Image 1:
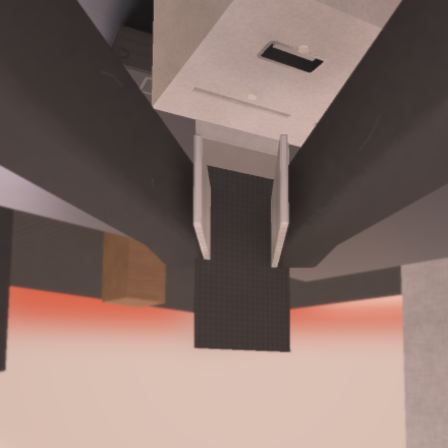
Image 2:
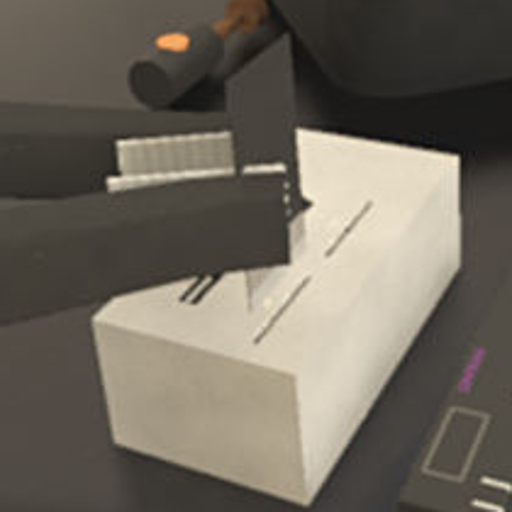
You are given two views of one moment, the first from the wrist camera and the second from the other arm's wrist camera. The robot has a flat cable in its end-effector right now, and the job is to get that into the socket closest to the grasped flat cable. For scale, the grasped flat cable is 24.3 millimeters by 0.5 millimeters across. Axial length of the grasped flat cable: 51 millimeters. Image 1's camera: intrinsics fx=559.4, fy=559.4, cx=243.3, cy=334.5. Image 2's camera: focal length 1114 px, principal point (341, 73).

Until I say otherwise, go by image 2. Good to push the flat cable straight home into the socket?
Yes. It's lined up and straight, so push it straight in.
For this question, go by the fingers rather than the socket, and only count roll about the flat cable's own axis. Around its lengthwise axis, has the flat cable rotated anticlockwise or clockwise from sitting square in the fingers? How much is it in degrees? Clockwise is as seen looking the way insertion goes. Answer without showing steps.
29 degrees clockwise
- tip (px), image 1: (244, 131)
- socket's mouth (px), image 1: (243, 103)
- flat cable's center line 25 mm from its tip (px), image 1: (244, 237)
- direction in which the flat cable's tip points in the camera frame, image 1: [0.00, -0.99, 0.11]
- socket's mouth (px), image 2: (283, 307)
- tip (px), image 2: (279, 279)
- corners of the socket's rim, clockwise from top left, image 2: (307, 274), (312, 275), (257, 343), (251, 341)
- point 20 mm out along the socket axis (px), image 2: (275, 226)
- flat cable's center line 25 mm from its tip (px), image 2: (269, 174)
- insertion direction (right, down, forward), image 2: [0.06, 0.91, 0.41]
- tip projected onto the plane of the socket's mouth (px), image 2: (282, 307)
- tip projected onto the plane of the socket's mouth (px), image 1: (244, 103)
